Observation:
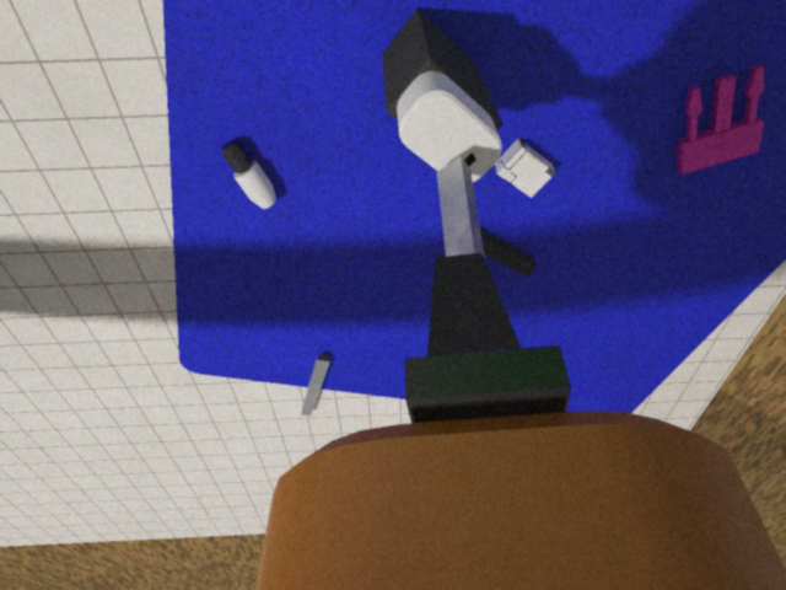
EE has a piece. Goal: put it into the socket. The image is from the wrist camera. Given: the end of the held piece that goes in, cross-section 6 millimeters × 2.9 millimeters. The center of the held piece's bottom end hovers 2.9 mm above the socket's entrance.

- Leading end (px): [452, 161]
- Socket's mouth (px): [468, 162]
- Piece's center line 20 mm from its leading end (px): [457, 198]
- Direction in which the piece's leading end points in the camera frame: [0.01, -0.72, 0.69]
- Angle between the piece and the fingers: 0 degrees
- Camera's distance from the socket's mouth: 17.3 cm
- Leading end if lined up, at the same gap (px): [469, 166]
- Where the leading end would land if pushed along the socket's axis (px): [451, 157]
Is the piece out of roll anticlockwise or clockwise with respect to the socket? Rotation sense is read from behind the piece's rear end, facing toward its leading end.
Clockwise
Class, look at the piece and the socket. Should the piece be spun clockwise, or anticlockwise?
anticlockwise
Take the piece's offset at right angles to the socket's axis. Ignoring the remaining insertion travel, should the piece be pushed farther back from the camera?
Yes.
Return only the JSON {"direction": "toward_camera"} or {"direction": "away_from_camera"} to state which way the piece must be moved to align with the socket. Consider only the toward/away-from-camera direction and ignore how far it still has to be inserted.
{"direction": "away_from_camera"}
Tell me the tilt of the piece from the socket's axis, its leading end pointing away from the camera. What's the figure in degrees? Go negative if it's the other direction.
-2
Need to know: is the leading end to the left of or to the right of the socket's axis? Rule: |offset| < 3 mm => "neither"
Left
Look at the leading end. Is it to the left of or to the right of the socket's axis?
Left
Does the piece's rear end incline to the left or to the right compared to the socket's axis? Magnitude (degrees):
3 degrees left
